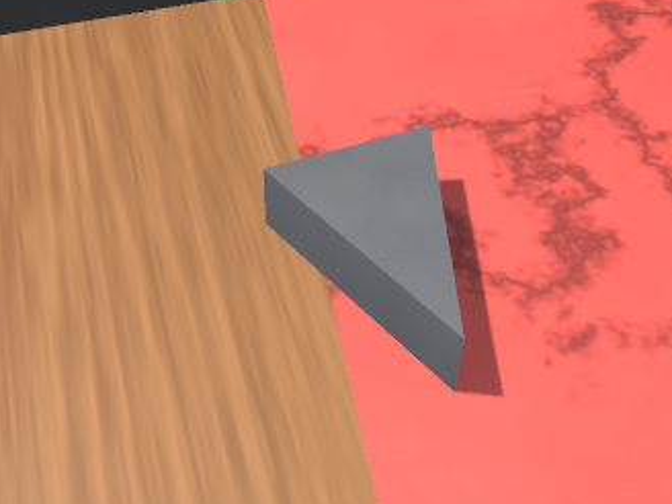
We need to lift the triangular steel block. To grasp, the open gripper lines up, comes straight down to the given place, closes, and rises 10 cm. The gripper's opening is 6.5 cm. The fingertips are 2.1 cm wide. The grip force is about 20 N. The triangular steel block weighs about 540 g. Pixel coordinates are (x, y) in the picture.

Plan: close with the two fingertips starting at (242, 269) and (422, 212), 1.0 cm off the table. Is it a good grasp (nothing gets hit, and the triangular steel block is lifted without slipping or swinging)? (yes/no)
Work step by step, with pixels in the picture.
Way in: a finger hits the triangular steel block at (434, 160).
Answer: no
